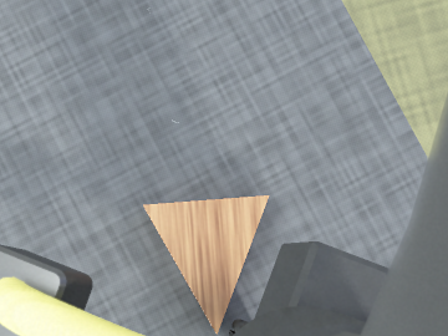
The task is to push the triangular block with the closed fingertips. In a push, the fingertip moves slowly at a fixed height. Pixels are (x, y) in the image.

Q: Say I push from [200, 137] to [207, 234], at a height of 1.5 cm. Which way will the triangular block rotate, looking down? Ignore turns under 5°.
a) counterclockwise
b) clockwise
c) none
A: c

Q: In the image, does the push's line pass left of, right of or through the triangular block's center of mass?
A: Through it

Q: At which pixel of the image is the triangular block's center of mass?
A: [208, 245]

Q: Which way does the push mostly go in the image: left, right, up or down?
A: down
